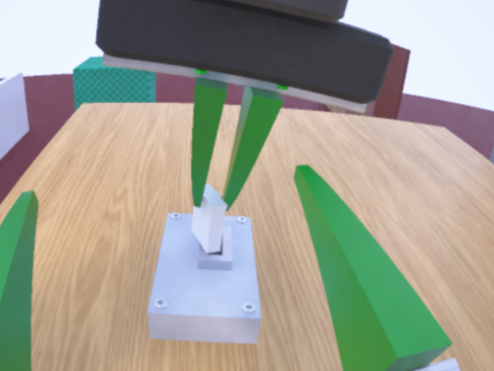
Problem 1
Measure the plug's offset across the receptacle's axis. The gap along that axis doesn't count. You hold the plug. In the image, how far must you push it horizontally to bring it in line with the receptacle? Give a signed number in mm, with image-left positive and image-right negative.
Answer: -6 mm
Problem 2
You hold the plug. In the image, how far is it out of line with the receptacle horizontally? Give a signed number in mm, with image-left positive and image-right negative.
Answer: +6 mm
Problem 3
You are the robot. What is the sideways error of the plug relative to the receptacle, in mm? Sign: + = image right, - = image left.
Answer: -6 mm
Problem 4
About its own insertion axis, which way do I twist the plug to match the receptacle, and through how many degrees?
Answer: Clockwise, through 24 degrees.
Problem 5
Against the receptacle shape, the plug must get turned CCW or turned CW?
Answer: CW
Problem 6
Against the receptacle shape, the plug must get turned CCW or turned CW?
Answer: CW
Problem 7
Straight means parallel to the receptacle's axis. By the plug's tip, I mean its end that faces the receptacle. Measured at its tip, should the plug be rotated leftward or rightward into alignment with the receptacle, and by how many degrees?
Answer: Rightward, 3°
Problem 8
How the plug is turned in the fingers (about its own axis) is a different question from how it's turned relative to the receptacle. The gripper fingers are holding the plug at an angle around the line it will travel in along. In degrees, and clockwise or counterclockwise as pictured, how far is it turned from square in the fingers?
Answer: 22 degrees, counterclockwise
